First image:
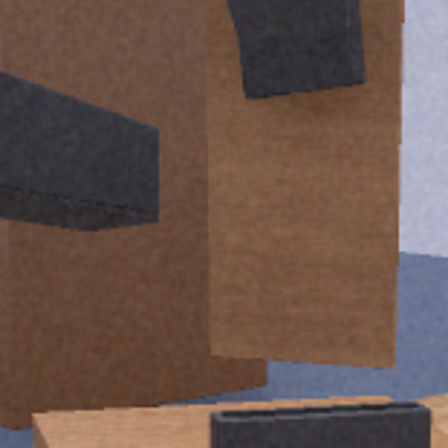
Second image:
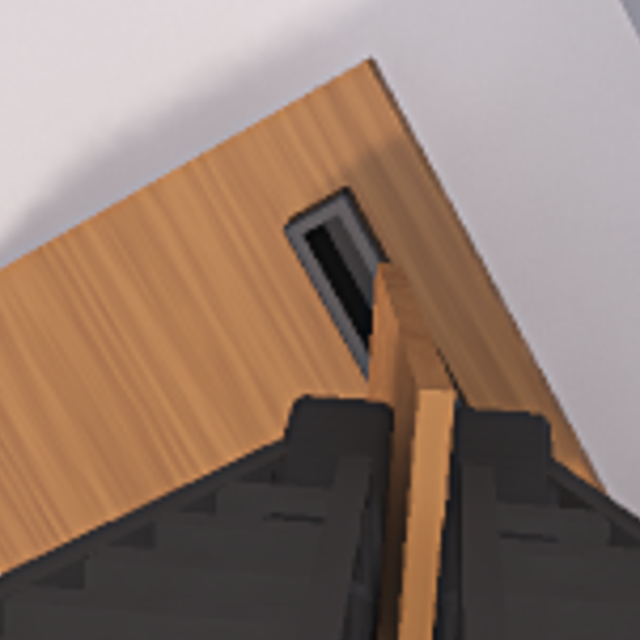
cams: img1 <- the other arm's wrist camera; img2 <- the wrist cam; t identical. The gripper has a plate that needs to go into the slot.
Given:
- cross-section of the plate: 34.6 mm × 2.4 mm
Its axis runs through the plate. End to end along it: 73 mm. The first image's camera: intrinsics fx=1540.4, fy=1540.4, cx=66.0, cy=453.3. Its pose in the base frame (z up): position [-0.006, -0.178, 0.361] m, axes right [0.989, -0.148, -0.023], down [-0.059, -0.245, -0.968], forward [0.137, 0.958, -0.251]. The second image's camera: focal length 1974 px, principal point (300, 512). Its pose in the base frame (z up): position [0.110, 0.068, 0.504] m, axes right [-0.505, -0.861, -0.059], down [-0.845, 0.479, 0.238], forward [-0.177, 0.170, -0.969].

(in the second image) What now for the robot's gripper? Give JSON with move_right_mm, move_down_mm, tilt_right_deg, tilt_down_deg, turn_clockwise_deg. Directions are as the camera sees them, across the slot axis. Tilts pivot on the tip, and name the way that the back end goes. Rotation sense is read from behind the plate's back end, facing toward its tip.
{"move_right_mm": 2.7, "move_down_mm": -4.4, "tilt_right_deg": -3, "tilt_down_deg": 0, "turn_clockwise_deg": -33}
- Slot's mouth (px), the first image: (320, 410)
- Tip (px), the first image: (301, 361)
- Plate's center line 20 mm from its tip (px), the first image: (301, 253)
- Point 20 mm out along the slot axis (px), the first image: (322, 301)
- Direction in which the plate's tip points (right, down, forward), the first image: [0.04, 0.95, 0.30]
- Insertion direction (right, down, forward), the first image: [0.02, 0.97, 0.25]
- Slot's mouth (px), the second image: (404, 376)
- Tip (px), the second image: (376, 432)
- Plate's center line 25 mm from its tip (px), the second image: (386, 486)
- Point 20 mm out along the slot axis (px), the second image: (402, 411)
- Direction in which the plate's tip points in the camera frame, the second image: [0.00, -0.24, 0.97]
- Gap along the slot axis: 8.4 mm
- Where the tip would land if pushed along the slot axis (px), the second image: (378, 416)
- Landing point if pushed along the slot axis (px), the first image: (300, 405)
